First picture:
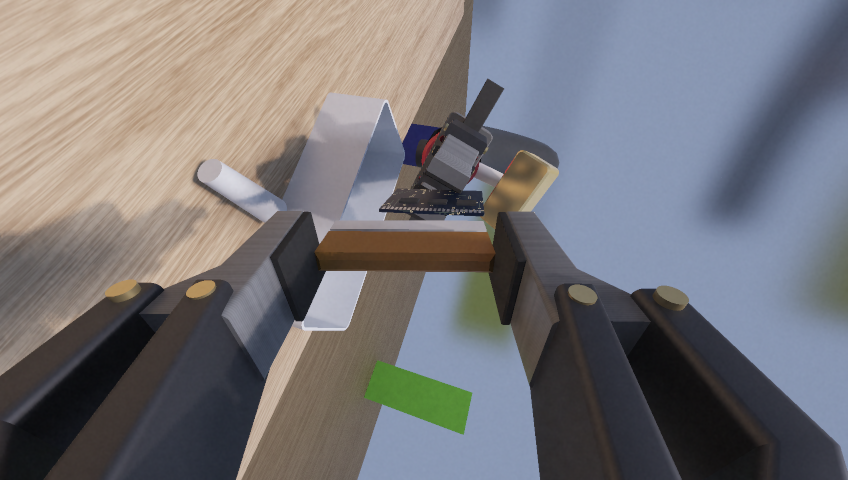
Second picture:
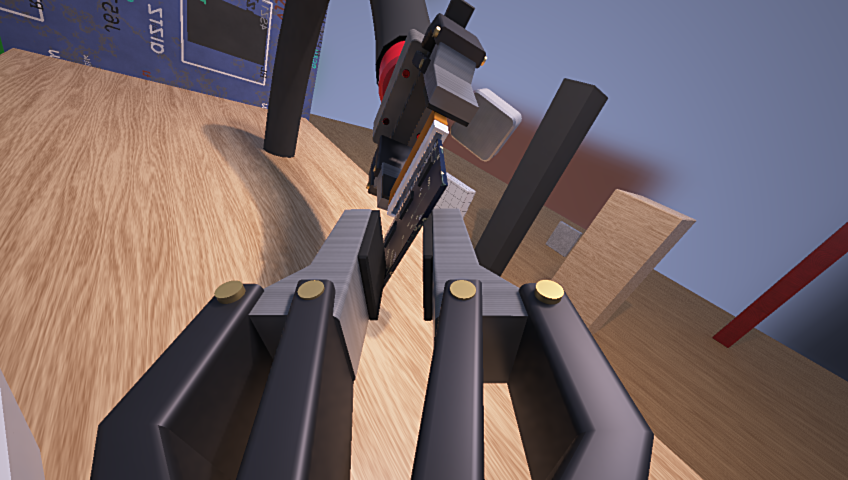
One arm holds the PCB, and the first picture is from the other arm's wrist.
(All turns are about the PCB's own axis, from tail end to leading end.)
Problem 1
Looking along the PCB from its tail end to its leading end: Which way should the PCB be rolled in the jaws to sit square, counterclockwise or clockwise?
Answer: Counterclockwise

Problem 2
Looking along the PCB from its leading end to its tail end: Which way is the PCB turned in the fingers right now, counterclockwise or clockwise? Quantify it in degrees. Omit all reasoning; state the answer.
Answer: 29 degrees counterclockwise
